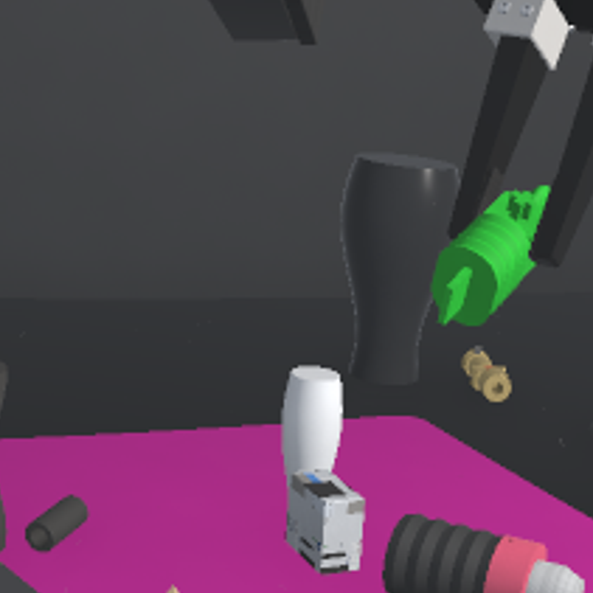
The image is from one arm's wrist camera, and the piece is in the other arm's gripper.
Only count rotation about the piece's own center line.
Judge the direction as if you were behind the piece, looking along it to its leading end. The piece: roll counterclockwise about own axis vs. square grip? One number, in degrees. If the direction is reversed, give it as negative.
+20
